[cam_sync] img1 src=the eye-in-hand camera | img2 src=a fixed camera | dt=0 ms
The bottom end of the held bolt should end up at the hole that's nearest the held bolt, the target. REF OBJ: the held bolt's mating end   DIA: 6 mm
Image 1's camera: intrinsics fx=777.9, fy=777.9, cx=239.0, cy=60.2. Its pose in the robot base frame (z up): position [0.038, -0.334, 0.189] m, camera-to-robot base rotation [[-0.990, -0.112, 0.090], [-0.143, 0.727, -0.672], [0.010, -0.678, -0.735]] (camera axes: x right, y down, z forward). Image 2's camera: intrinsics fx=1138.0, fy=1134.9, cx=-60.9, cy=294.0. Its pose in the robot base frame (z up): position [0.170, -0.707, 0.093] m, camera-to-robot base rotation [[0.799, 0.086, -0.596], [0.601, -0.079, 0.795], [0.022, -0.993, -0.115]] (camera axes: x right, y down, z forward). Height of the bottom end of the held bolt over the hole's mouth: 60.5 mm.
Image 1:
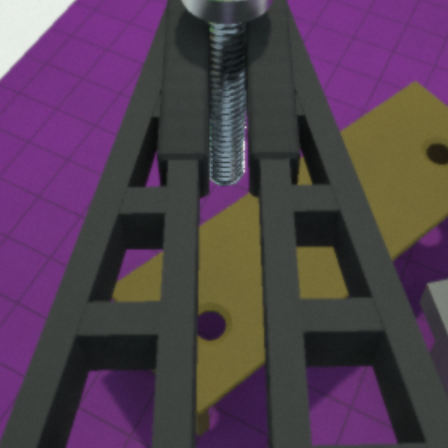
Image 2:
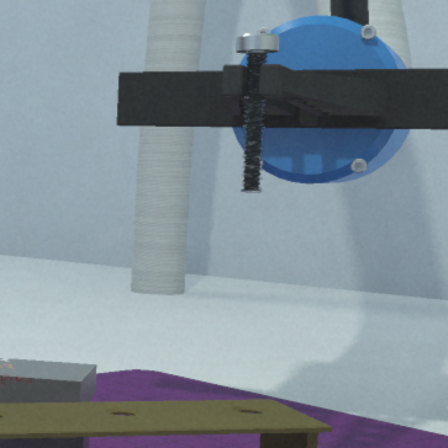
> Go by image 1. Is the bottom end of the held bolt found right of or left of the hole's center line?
right

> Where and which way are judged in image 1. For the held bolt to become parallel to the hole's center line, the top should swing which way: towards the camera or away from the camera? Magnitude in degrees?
0.1° away

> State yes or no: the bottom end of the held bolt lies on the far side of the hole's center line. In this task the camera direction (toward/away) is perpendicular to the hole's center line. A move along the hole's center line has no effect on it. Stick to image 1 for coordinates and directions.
no

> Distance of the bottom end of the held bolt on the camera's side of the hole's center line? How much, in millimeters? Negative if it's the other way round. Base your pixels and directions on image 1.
+2.2
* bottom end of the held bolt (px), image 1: (224, 171)
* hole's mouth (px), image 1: (210, 323)
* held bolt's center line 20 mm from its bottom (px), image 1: (226, 89)
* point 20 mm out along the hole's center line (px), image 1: (208, 280)
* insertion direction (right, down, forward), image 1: [-0.01, 0.68, 0.74]
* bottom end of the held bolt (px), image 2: (251, 192)
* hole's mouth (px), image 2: (250, 409)
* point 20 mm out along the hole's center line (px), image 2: (254, 339)
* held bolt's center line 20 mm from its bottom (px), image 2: (254, 119)
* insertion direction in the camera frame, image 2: [-0.02, 0.99, 0.11]
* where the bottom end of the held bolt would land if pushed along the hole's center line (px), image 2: (239, 406)
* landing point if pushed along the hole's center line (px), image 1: (225, 333)

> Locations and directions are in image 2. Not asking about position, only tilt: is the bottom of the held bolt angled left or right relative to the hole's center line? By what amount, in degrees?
0.6° right

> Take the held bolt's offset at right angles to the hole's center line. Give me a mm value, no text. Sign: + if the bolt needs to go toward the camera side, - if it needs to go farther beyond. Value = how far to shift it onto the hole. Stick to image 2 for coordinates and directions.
2.8
